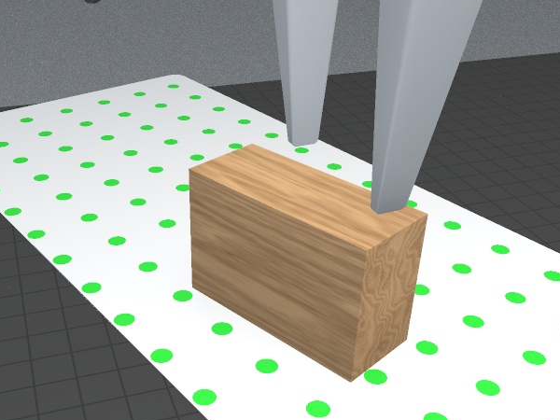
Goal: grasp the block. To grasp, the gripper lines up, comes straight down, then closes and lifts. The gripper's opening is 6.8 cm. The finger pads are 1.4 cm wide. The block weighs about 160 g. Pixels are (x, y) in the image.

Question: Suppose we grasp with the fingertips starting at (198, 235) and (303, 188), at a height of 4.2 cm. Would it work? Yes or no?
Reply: Yes
